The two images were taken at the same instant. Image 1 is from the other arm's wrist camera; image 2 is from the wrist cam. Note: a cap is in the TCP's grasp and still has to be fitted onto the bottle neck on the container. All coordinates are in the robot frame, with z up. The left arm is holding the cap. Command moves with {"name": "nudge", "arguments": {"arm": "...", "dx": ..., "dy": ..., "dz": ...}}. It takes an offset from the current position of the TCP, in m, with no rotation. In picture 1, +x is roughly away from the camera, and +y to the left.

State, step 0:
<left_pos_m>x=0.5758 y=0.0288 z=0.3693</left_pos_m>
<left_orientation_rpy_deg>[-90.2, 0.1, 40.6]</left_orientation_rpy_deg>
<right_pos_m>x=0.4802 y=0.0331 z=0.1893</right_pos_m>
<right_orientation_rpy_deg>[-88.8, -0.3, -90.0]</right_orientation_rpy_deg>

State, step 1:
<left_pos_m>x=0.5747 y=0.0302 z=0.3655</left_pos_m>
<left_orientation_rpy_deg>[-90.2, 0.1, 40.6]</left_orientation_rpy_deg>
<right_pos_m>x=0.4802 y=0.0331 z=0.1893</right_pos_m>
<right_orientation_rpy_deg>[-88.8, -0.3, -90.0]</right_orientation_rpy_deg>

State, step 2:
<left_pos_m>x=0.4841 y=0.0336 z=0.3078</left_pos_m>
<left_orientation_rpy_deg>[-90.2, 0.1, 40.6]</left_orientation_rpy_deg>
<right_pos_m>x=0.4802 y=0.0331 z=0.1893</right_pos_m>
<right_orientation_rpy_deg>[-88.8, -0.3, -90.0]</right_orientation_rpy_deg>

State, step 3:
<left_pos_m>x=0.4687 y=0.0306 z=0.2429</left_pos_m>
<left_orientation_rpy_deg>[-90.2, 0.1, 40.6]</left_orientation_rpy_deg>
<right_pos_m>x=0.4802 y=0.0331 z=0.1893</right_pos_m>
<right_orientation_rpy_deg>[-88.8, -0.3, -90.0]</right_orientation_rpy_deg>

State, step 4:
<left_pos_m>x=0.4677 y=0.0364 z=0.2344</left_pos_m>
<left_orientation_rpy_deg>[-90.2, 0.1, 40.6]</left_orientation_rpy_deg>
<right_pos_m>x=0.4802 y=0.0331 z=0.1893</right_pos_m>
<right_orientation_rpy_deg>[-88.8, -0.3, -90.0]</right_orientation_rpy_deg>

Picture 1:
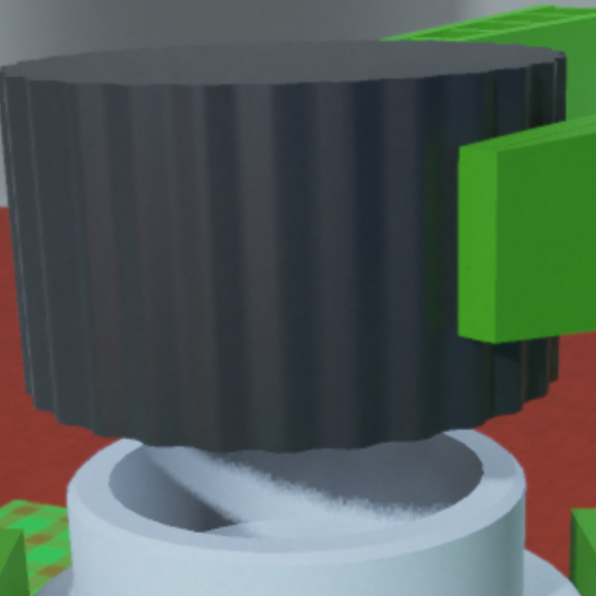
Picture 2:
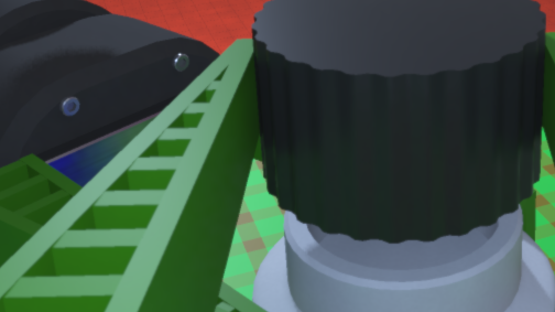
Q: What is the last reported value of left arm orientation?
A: [-90.2, 0.1, 40.6]

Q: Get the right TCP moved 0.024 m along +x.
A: {"name": "nudge", "arguments": {"arm": "right", "dx": 0.0240, "dy": 0.0000, "dz": 0.0000}}
